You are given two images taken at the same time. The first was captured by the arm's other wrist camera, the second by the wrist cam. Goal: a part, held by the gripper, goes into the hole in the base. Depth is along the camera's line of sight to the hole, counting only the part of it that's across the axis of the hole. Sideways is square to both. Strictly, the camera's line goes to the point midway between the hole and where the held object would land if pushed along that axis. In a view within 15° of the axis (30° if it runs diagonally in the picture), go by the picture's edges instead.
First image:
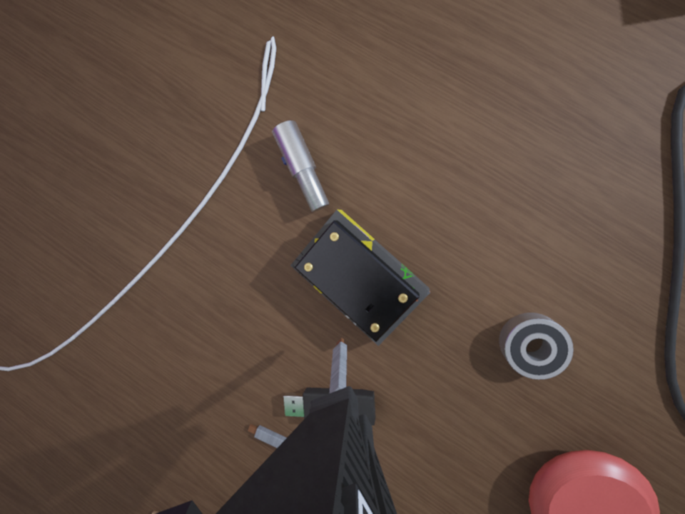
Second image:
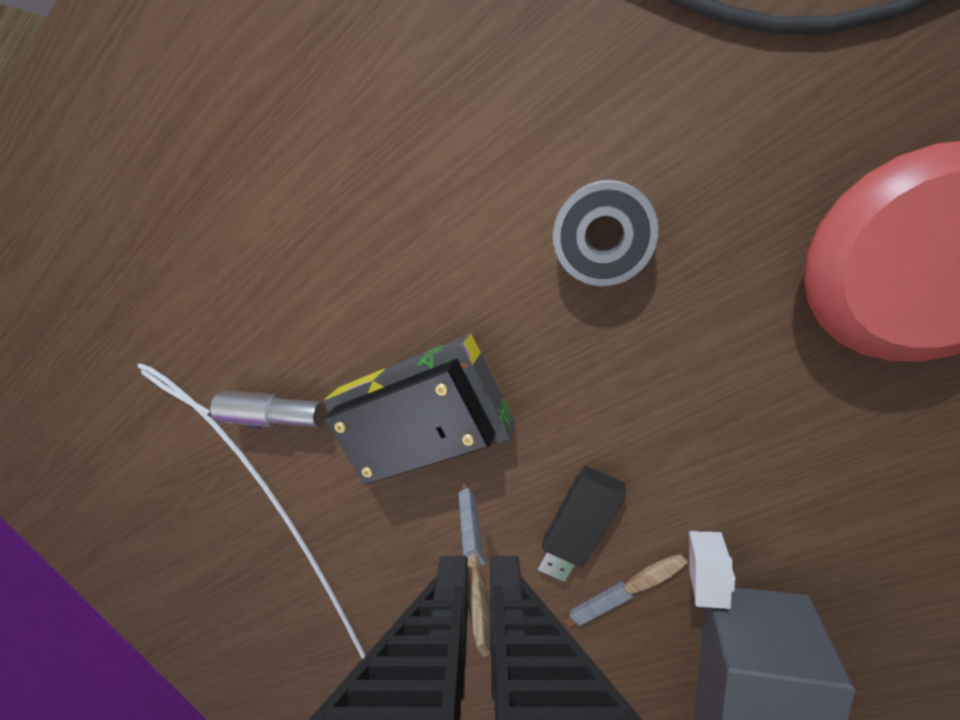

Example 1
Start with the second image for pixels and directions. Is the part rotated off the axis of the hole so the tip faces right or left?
Left

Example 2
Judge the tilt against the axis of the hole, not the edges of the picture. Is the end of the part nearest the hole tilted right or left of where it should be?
left

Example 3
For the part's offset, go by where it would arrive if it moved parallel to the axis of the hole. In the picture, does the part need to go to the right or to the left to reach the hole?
It needs to go to the left.

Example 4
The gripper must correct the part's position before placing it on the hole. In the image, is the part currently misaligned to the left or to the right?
To the right

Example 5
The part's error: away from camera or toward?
Away from the camera.

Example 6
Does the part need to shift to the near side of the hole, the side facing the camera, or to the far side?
near

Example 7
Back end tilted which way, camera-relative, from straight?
Toward the camera.

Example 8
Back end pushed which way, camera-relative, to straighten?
Away from the camera.

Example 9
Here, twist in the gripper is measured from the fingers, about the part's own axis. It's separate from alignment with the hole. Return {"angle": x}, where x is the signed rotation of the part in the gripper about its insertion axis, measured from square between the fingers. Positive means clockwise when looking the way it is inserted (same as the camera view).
{"angle": -27}

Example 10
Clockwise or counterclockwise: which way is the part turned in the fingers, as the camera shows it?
counterclockwise

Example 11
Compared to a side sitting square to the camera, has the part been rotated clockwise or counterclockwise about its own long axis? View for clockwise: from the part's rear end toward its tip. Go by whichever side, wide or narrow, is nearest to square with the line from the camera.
Counterclockwise
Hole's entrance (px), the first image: [369, 307]
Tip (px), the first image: [340, 340]
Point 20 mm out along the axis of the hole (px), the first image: [364, 320]
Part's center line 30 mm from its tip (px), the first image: [337, 387]
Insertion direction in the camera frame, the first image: [0.18, -0.11, 0.98]
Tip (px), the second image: [466, 487]
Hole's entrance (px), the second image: [440, 432]
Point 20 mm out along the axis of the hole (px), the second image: [420, 465]
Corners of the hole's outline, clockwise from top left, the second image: [435, 428], [440, 426], [446, 437], [441, 438]
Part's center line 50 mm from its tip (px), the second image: [479, 606]
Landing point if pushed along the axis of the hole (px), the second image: [468, 482]
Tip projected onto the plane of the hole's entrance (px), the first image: [341, 338]

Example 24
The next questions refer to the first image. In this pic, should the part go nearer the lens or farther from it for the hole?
Nearer

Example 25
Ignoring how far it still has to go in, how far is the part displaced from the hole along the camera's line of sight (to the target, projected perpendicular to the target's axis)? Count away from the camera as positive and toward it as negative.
+20.5 mm

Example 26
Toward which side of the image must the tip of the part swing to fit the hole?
Right

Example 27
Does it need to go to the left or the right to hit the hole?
right
